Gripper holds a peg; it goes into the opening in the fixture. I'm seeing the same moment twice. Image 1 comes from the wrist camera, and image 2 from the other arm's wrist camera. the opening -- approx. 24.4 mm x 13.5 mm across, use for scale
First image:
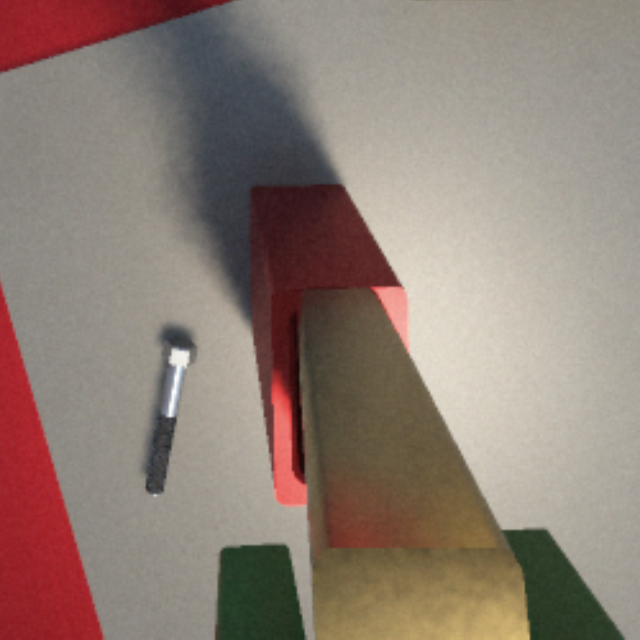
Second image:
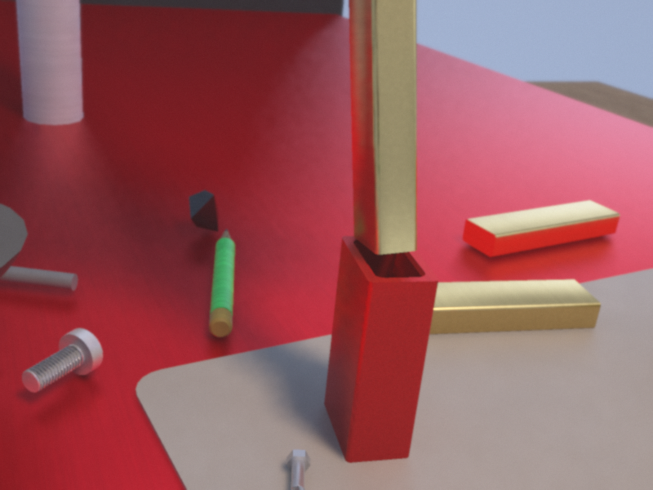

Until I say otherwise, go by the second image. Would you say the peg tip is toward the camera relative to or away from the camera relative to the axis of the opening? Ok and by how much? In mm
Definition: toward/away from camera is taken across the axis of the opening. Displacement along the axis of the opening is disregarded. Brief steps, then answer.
The second image: tip at (384, 242), opening at (388, 257)
The first image: tip at (342, 373), opening at (341, 395)
Let g be the gap along the axis, d the offset away from the second image's camera, and s the offset to the right in the second image
s ≈ -1.7 mm
In the second image it looks 4.1 mm out along the axis: 0.91 g + 0.4 d = 4.1
In the first image it looks -2.7 mm out along the axis: 0.43 g - 0.73 d + 0.54 s = -2.7
Solving: g = 2.7 mm, d = 4.0 mm
So: away, 4.0 mm
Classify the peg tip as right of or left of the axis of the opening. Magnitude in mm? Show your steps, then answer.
Tip at (384, 242), opening at (388, 257)
Gap along the axis ≈ 2.7 mm
Pushed straight in, it lands at (383, 251)
Its miss has a component of 5.7 px left
Scale that way ≈ 3.4 px/mm
Offset = 5.7 / 3.4 = 1.7 mm
So: left, 1.7 mm
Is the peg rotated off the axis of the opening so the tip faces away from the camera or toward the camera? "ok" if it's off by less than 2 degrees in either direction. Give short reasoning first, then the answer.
If it were straight, the peg would be seen about 67° from end-on
It's seen about 75° from end-on
Its back end leans 75 - 67 = 8° away from the camera, so its tip points toward the camera
So: toward
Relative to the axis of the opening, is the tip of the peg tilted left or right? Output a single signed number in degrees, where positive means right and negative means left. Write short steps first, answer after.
Tip at (384, 242)
50 mm back along its center line: (382, 69)
If it were straight, that would be at (406, 73)
The difference has a component of 25.5 px left
At about 3.65 px/mm, that's 25.5 / 3.65 = 7.0 mm
Its back end leans asin(7.0 / 50) = 8° that way, so its tip points right
So: 8
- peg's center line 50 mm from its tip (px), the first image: (370, 497)
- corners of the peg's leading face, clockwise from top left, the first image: (295, 289), (378, 288), (391, 461), (304, 462)
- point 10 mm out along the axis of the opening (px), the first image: (352, 428)
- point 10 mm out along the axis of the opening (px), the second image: (392, 225)
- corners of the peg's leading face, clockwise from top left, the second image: (352, 235), (391, 232), (418, 250), (376, 254)
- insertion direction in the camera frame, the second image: [-0.09, 0.91, 0.40]
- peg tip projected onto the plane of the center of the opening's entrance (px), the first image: (339, 365)
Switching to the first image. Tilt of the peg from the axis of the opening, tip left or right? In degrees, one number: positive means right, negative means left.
2
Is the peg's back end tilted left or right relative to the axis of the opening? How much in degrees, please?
left, 2 degrees
